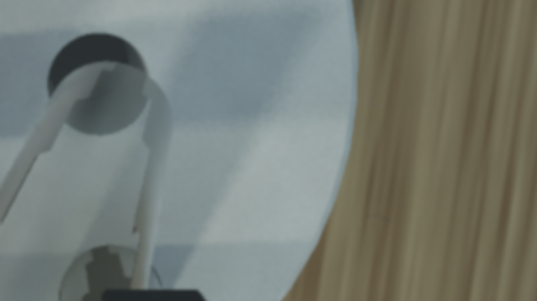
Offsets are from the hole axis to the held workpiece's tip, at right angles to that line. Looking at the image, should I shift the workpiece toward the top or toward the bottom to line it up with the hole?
Shift it toward the top of the image.
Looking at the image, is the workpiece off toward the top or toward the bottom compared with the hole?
It's off toward the bottom of the image.
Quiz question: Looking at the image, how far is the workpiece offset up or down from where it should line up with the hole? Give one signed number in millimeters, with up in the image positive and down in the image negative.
-0.9 mm
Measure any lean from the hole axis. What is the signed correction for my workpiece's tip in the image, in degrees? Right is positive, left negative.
-10°
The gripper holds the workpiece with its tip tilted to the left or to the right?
The tip is tilted to the right.
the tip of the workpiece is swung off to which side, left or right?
right
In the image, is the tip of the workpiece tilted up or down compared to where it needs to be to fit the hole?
up
